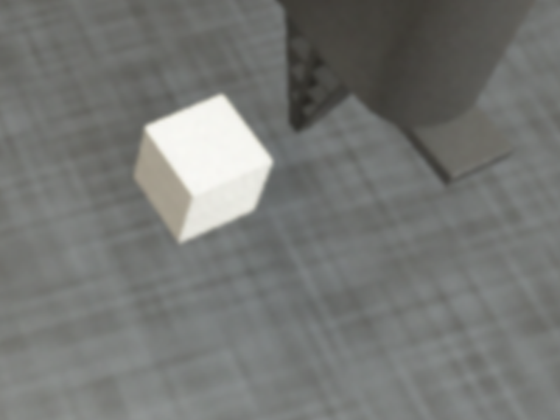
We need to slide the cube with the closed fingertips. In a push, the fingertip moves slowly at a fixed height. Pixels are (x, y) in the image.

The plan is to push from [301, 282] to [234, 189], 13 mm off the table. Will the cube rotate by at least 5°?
Yes
